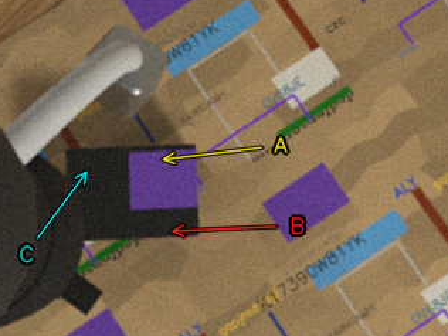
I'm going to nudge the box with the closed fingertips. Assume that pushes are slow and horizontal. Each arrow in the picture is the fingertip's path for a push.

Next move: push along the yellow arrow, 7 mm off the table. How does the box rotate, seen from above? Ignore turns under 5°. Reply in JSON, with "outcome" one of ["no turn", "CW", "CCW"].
{"outcome": "CCW"}

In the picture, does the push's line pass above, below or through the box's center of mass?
Above it

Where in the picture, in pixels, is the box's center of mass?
(134, 194)

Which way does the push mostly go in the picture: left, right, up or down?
left

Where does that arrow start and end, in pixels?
From (261, 147) to (163, 159)
